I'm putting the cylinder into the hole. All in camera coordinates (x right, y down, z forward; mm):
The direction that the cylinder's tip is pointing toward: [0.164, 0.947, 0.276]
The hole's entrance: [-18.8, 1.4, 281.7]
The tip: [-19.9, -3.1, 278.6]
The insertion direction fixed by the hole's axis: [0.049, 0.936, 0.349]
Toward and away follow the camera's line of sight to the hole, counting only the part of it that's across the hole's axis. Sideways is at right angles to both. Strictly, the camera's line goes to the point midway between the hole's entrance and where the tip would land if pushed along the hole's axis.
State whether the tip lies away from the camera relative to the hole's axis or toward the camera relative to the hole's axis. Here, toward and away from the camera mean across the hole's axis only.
toward
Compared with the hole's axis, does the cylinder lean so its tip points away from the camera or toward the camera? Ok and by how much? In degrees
toward, 5°
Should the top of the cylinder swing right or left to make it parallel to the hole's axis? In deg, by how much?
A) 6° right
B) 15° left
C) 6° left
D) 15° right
A
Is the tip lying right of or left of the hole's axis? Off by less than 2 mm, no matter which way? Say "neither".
neither
